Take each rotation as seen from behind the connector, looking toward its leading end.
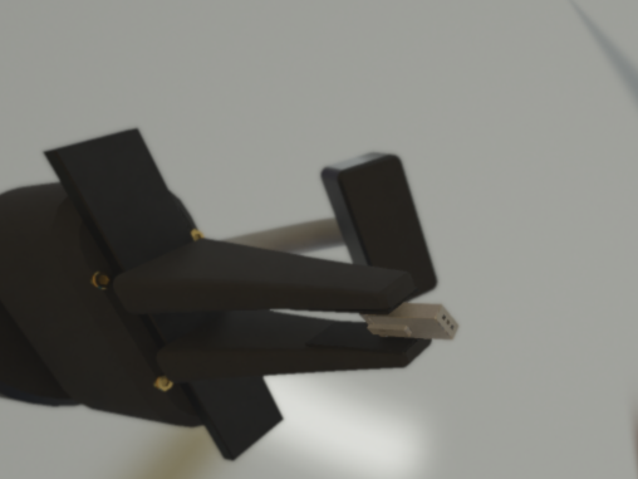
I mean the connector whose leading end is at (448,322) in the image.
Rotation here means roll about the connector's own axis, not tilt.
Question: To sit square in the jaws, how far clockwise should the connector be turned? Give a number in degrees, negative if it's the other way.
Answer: -25.9
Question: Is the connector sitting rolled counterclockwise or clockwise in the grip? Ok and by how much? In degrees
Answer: 25.9 degrees clockwise
